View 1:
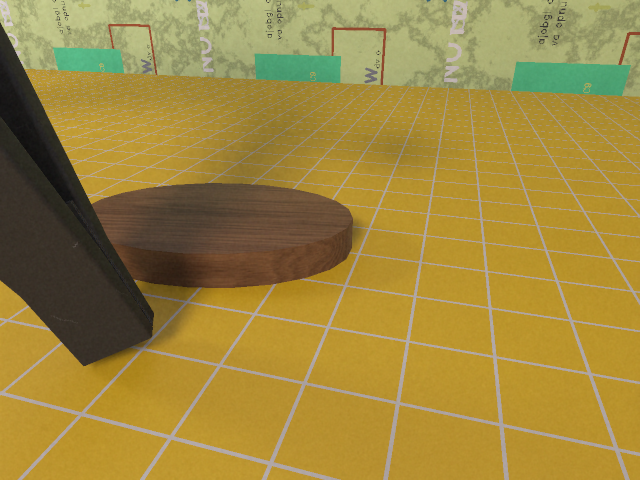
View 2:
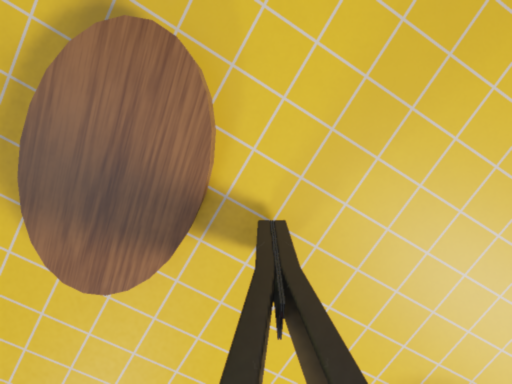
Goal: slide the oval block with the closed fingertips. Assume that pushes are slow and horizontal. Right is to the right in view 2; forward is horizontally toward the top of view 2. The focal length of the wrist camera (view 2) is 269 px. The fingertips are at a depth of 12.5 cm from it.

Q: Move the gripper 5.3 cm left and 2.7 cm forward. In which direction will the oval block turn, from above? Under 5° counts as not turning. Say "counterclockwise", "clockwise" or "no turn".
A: no turn

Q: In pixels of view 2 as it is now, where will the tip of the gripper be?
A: (149, 181)

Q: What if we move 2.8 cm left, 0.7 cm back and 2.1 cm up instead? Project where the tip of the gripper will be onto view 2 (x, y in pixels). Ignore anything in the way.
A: (204, 277)
